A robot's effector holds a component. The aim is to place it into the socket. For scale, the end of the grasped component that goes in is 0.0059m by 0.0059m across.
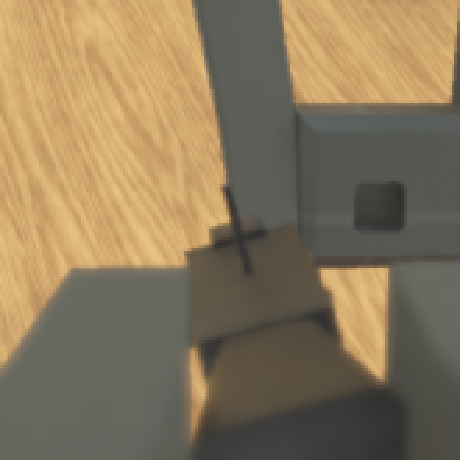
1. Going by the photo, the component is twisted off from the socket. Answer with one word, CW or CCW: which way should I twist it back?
CW
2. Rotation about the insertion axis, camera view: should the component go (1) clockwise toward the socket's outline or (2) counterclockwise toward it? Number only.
1
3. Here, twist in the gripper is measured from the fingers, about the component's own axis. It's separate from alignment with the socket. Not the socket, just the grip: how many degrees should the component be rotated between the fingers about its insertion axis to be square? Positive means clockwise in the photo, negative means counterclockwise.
14°
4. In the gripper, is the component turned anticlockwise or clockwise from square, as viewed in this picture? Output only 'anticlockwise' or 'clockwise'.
anticlockwise
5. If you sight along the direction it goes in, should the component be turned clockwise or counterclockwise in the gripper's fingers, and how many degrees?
Clockwise, 14 degrees
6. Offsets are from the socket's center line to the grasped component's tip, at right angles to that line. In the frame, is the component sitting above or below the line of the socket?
Above
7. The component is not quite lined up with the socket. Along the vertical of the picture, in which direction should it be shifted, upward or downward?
Downward
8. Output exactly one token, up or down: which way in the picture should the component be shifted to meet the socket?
down
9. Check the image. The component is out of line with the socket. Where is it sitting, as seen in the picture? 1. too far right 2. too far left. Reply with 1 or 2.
2
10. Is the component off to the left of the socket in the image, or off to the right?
It's off to the left.
